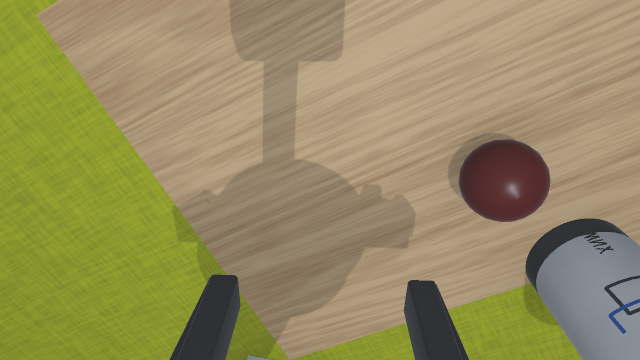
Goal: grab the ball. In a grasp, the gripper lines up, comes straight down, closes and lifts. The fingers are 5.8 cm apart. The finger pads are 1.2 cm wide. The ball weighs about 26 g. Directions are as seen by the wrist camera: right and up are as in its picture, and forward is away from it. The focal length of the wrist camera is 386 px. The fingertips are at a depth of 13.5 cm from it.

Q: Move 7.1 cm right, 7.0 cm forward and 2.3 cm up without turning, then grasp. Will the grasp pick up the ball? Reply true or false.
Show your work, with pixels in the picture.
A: Open fingertips: [401, 210] and [510, 213]
Their height above the table: 3.1 cm
Way in: a finger hits the ball at [524, 213].
Answer: false

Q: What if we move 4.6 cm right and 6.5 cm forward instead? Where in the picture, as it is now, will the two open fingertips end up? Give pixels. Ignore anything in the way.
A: [354, 255] and [466, 258]

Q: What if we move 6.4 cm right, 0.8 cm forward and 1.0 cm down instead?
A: [416, 311] and [573, 316]

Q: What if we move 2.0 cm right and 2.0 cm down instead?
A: [296, 349] and [463, 354]

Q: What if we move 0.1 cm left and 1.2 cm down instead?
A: [236, 324] and [402, 329]
